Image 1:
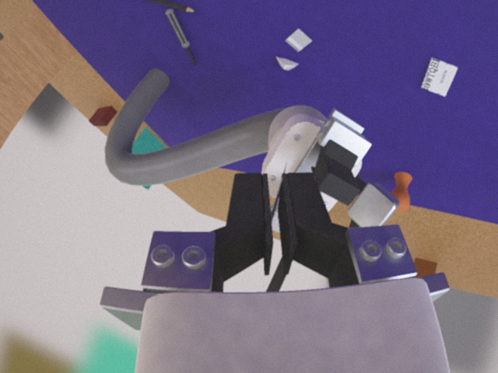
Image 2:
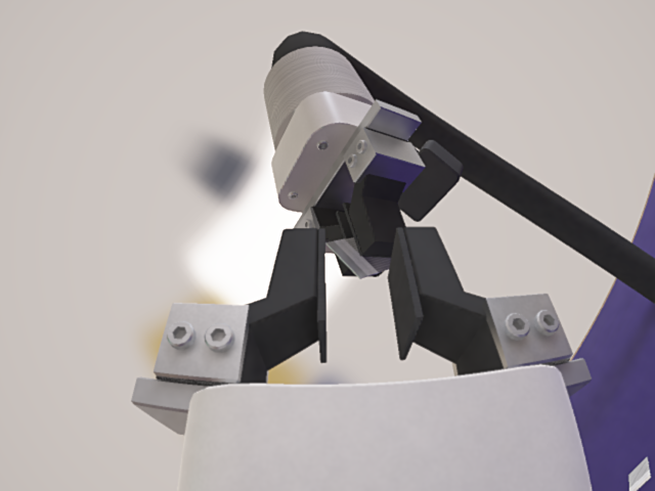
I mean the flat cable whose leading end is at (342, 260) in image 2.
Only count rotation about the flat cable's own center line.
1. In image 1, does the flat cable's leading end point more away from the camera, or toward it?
away

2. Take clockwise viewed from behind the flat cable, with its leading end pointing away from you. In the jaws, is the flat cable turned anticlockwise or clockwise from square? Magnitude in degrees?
clockwise, 18°
